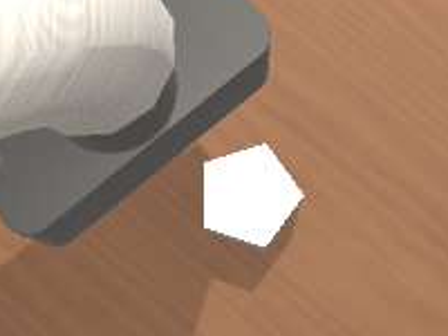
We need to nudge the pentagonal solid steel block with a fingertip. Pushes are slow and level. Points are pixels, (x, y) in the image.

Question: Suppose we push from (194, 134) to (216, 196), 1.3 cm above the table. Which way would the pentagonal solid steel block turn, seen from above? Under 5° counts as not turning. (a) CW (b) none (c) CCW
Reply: c
